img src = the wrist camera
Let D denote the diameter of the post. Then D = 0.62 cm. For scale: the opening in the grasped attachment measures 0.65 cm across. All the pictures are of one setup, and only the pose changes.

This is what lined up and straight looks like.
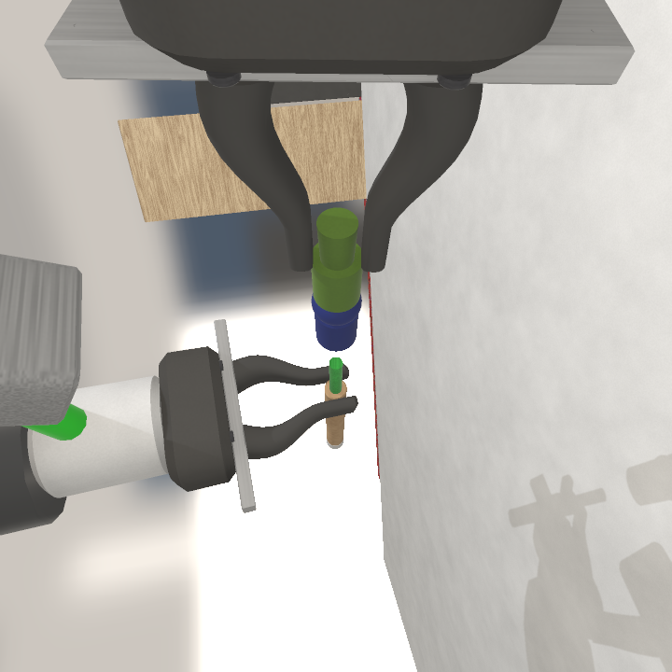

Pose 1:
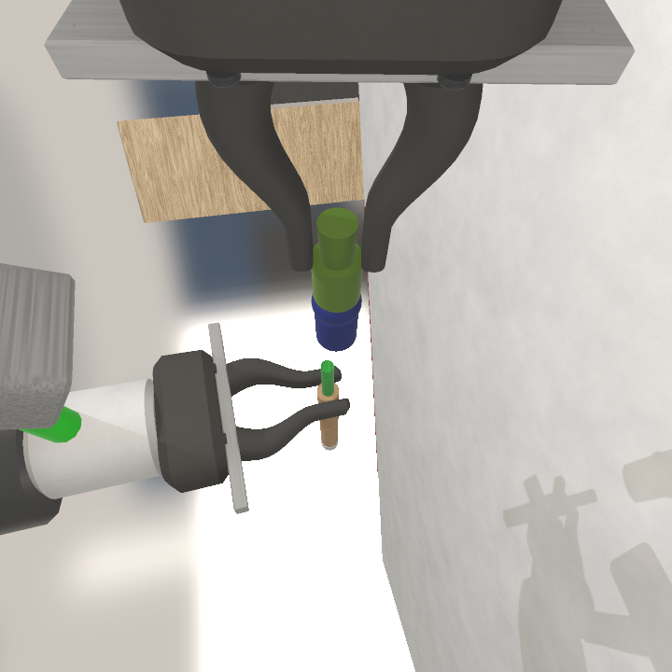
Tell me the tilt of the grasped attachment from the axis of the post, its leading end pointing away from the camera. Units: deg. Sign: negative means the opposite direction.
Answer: 0
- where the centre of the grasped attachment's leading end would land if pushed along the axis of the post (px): [335, 366]
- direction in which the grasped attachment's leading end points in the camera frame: [0.00, 0.49, 0.87]

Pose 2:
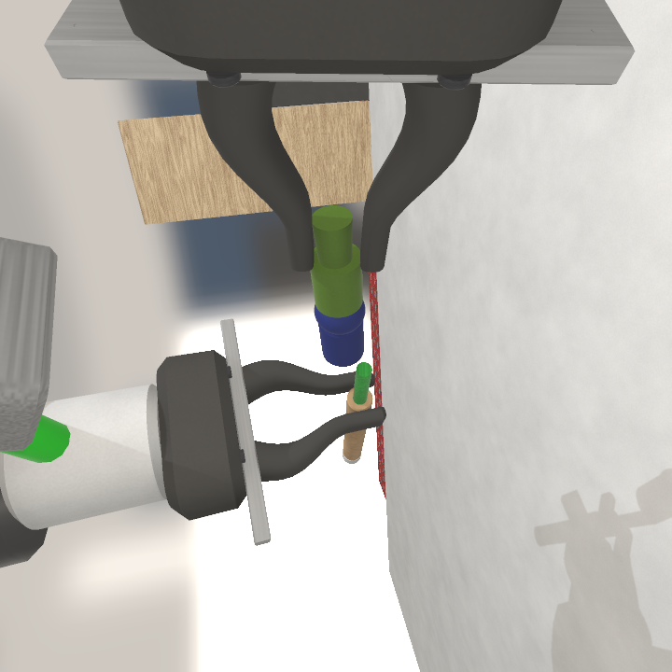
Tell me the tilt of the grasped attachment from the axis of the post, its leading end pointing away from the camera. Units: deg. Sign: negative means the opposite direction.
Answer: -8
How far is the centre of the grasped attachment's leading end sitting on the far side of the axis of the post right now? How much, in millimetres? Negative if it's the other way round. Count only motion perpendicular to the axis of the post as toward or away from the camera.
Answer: 6
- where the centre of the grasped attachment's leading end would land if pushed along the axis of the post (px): [343, 353]
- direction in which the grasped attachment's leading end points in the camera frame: [0.06, 0.62, 0.78]

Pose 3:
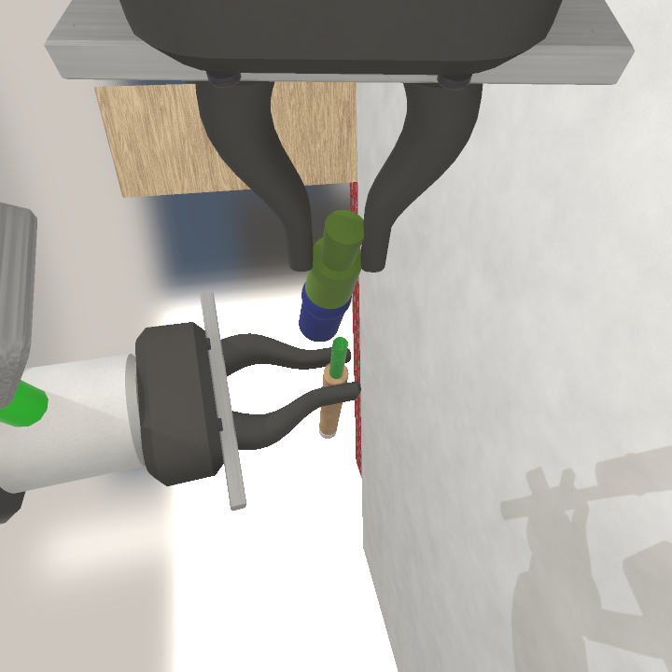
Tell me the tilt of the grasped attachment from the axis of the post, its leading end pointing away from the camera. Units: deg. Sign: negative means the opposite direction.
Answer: 3
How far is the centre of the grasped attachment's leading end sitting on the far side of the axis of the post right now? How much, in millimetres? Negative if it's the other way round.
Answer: 6
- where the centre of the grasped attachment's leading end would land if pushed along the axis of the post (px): [318, 327]
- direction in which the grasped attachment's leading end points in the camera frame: [-0.16, 0.40, 0.90]

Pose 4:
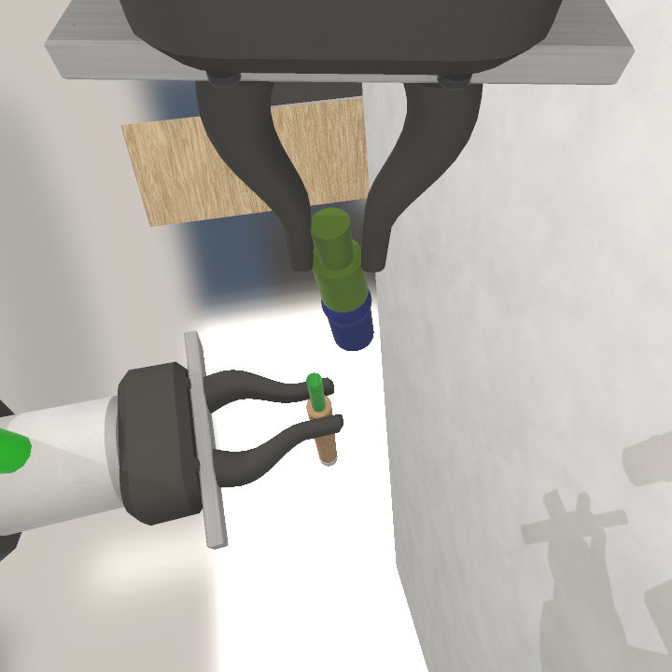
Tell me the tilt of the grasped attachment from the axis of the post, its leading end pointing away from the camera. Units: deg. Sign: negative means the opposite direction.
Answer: -1
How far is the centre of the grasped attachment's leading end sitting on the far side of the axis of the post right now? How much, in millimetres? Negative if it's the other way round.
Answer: 14
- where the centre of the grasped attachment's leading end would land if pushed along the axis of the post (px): [353, 345]
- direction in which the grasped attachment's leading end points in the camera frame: [0.14, 0.48, 0.86]
